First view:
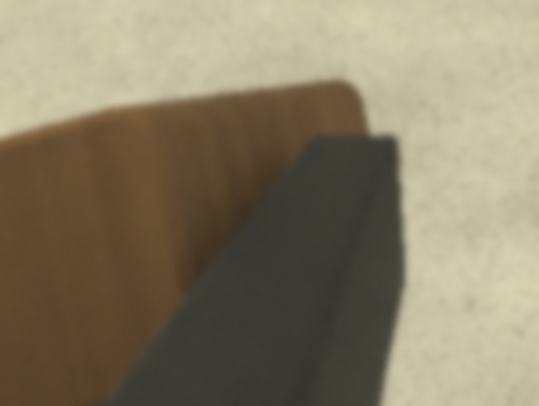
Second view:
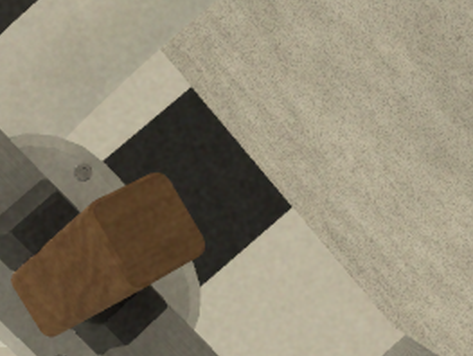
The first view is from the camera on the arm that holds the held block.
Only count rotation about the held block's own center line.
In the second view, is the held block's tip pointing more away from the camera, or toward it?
Toward
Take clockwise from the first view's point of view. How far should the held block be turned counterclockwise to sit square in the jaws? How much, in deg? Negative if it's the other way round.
-14
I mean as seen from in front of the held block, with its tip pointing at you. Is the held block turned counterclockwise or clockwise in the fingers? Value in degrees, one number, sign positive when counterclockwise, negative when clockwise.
-14
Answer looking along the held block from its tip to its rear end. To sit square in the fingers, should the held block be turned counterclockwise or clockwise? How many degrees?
Counterclockwise, 14°
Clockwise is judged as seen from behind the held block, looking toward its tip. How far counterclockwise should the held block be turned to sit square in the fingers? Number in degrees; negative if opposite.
-14
